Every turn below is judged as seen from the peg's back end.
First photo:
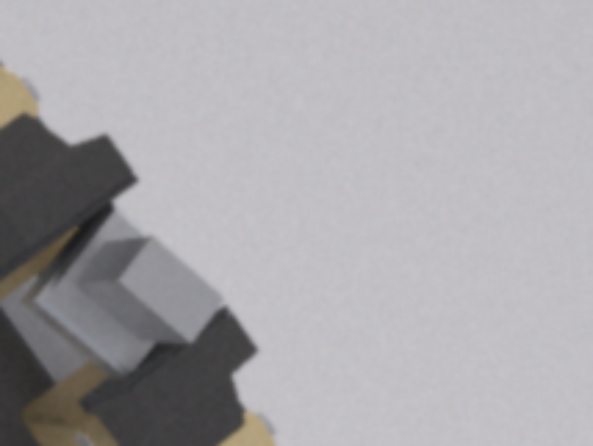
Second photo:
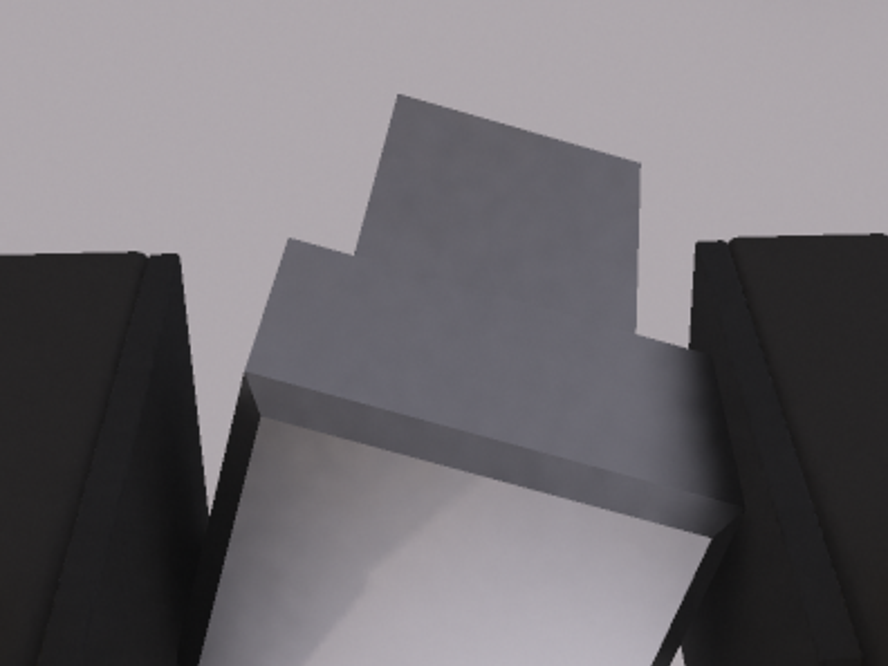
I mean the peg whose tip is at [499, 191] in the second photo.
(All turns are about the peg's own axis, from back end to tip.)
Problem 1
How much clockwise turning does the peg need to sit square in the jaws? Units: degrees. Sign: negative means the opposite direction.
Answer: -16
